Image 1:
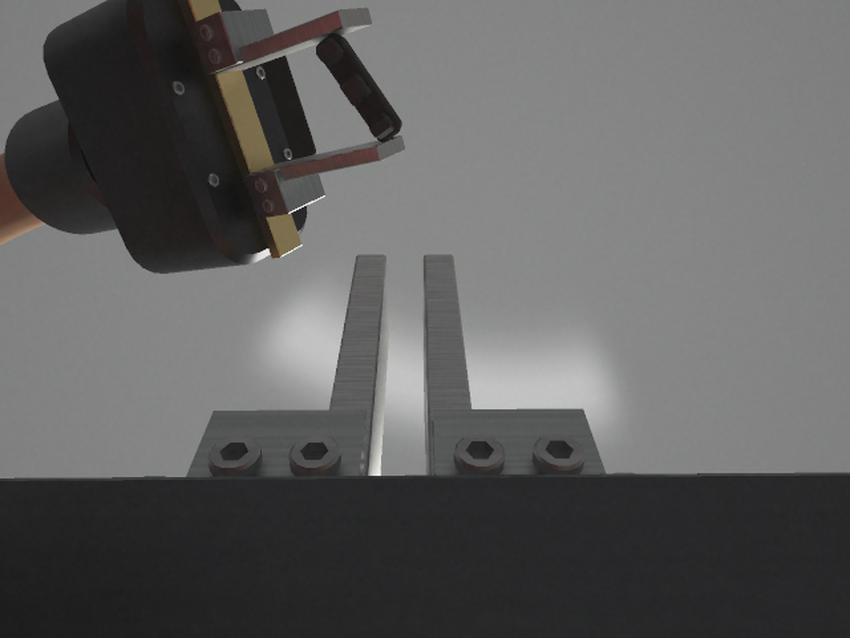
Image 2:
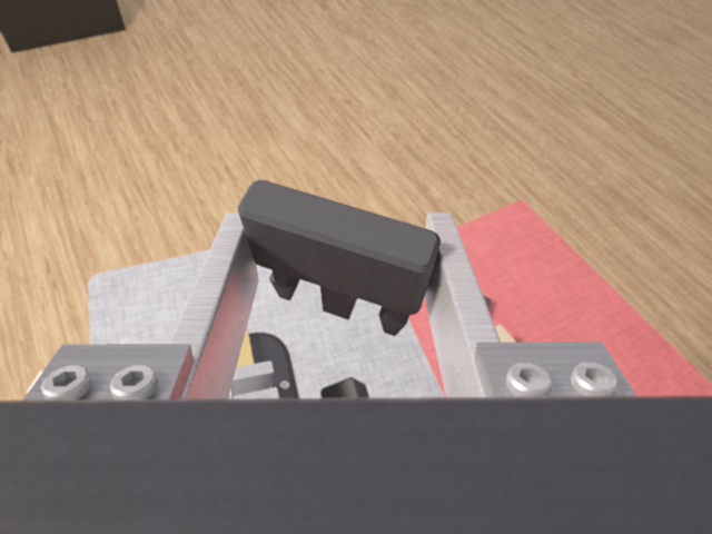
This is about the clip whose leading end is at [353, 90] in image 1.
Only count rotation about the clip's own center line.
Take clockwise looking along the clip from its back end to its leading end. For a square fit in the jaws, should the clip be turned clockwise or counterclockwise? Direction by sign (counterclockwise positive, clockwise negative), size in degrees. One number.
20

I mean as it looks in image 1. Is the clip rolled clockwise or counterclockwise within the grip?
Counterclockwise

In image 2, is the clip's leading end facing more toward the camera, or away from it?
Away

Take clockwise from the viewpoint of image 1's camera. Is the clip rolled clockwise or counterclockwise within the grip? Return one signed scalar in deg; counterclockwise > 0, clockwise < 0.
20

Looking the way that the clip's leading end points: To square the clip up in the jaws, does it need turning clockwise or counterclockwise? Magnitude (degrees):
Counterclockwise, 20 degrees
